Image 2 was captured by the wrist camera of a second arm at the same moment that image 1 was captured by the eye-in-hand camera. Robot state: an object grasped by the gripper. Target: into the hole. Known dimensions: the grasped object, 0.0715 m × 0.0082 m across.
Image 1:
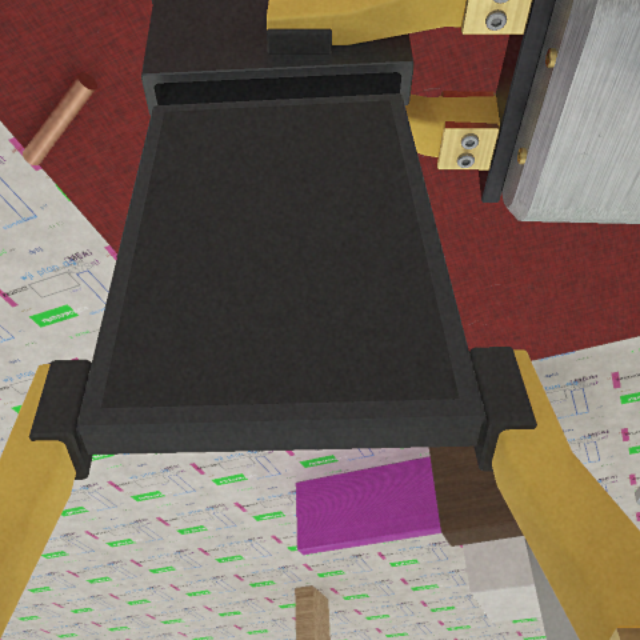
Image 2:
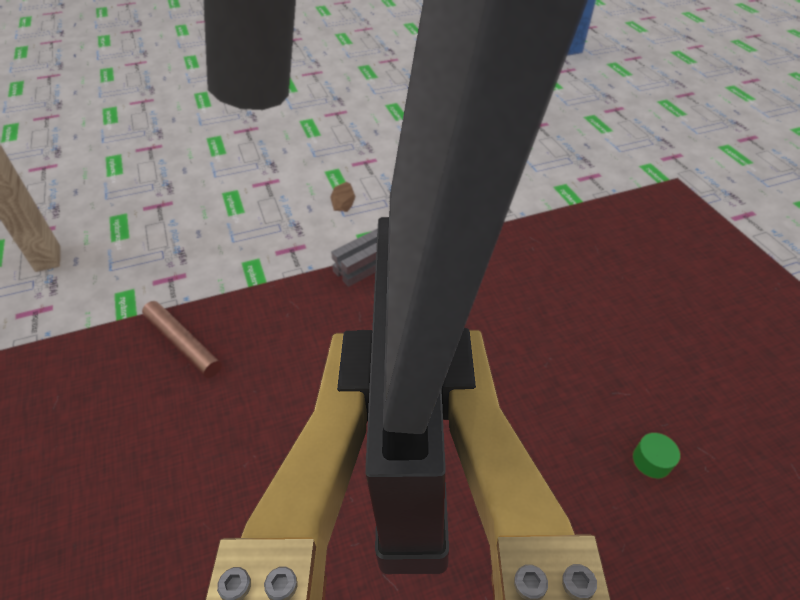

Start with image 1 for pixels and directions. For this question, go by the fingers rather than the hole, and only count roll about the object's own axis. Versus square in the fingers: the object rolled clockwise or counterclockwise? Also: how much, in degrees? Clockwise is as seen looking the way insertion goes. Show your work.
Across its tip, its midline runs from [158, 116] to [397, 104]
Square in the fingers, that would run from [158, 116] to [397, 104]
So it's rolled about 0°
So: 0 degrees
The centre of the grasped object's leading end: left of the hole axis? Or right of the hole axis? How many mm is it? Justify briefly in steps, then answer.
Tip at [276, 110], hole at [276, 90]
Gap along the axis ≈ 8.9 mm
Pushed straight in, it lands at [276, 90]
Its miss has a component of 0.2 px left
Scale that way ≈ 3.37 px/mm
Offset = 0.2 / 3.37 = 0.1 mm
So: Left, 0.1 mm
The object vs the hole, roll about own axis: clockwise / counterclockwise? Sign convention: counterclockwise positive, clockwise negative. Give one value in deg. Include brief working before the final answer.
Across its tip, its midline runs from [158, 116] to [397, 104]
Matched to the hole, that would run from [158, 116] to [397, 104]
So it's rolled about 0°
So: 0
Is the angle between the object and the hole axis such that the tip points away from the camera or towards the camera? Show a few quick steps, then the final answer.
Tip at [276, 110]
50 mm back along its center line: [277, 211]
If it were straight, that would be at [276, 241]
The difference has a component of 26.7 px towards the camera
At about 2.75 px/mm, that's 26.7 / 2.75 = 9.7 mm
Its rear end leans asin(9.7 / 50) = 11° that way, so its tip points away from the camera
So: Away
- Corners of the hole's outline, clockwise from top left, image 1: [153, 83], [402, 71], [399, 98], [158, 108]
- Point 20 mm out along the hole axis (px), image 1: [277, 136]
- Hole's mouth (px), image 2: [405, 320]
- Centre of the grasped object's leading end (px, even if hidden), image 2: [403, 294]
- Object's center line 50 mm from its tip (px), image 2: [450, 92]
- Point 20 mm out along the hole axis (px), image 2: [401, 260]
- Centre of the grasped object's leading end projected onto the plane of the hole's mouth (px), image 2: [405, 319]
